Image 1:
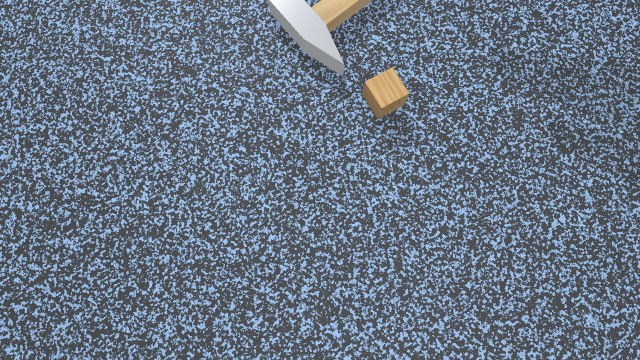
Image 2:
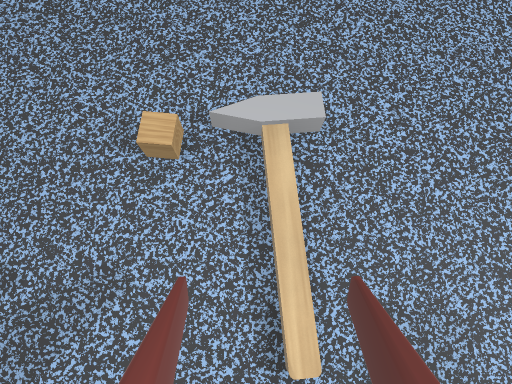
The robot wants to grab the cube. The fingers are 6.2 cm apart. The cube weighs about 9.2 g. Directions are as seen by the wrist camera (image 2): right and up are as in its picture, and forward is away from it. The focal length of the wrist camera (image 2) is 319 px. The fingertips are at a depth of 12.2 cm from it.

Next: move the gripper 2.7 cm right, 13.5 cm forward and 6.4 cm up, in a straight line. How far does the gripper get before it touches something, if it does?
About 13.3 cm

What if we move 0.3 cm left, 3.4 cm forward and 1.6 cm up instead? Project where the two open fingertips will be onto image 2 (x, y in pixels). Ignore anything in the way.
(195, 234) and (322, 234)

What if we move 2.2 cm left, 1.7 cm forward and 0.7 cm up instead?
(145, 262) and (288, 261)
